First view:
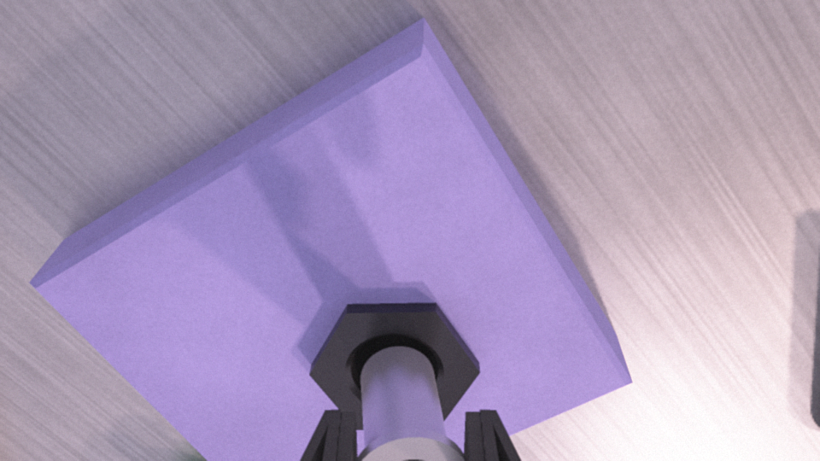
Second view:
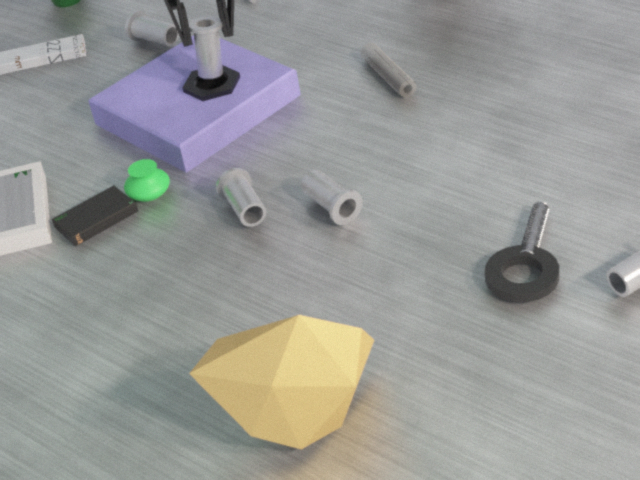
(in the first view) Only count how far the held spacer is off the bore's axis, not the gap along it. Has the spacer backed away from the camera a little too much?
No
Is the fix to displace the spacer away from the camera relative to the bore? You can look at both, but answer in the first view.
Yes
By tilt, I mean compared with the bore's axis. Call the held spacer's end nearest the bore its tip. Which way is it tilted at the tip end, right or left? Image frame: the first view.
left
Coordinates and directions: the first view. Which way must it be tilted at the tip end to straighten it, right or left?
right
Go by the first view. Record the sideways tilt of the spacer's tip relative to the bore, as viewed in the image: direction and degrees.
Left, 6°
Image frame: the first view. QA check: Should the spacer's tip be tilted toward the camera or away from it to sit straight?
The tip should be tilted 6° toward the camera.
